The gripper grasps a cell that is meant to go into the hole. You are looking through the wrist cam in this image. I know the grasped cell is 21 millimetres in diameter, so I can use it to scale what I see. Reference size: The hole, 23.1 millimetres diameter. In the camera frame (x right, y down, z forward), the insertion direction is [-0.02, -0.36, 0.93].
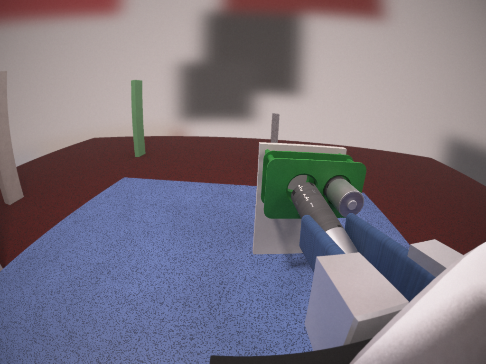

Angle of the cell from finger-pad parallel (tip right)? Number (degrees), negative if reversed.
-10
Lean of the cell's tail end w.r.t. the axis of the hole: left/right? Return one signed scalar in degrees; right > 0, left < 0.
+9
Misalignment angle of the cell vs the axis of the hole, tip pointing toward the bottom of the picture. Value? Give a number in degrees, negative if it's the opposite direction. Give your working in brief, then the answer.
Tip at (303, 193)
30 mm back along its center line: (320, 221)
If it were straight, that would be at (316, 212)
The difference has a component of 10.3 px toward the bottom of the picture
At about 1.36 px/mm, that's 10.3 / 1.36 = 7.6 mm
Its tail end leans asin(7.6 / 30) = 15° that way, so its tip points toward the top of the picture
Final answer: -15
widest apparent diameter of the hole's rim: 30 px
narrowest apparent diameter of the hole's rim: 26 px
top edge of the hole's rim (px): (303, 175)
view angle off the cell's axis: 46°
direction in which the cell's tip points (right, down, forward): [-0.17, -0.58, 0.80]
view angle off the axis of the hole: 28°
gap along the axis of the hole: 4.4 mm
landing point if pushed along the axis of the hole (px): (302, 190)
